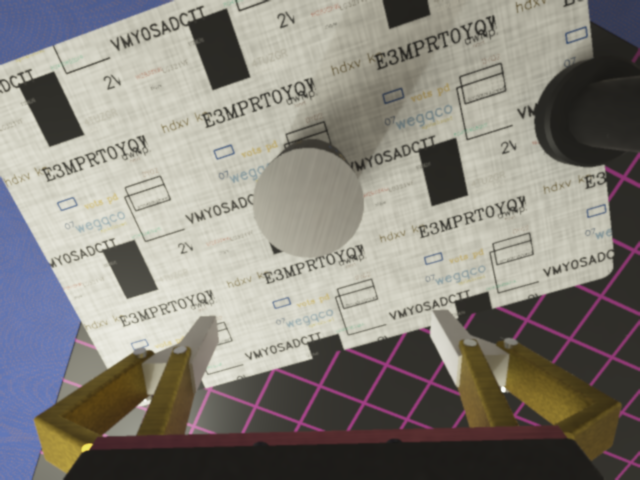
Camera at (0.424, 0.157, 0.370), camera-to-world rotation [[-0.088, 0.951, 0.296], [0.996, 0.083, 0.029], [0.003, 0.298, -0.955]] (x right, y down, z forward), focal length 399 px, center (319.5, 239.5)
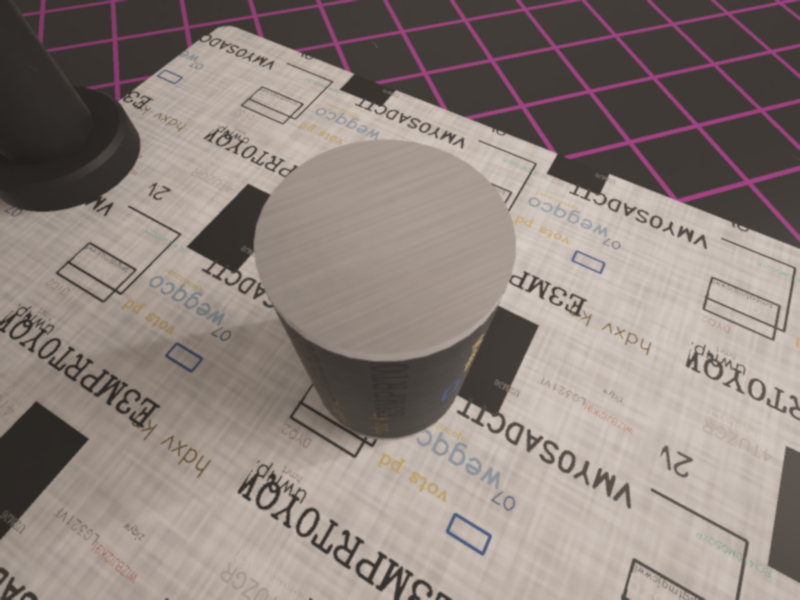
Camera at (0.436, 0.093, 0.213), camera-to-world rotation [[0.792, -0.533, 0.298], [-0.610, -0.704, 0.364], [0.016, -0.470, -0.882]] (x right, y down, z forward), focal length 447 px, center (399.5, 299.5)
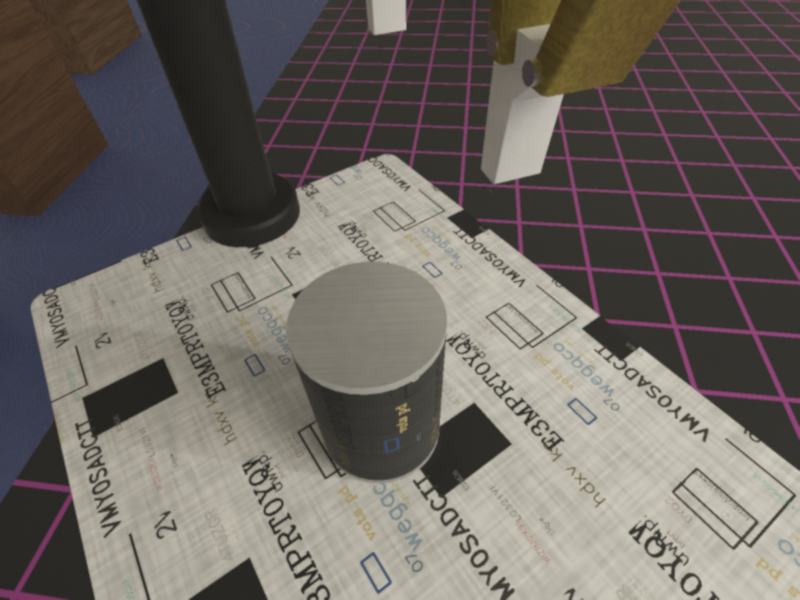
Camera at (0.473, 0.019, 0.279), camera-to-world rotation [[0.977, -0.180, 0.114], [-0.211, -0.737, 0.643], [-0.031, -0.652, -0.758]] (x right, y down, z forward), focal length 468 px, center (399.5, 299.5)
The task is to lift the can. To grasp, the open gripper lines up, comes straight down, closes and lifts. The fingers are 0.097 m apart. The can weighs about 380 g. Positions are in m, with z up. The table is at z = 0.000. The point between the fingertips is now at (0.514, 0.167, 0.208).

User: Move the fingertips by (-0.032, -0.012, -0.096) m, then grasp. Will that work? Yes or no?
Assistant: No

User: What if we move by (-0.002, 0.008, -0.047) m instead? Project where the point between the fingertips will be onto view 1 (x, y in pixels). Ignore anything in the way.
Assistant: (338, 282)

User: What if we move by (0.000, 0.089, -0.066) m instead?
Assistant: (466, 283)
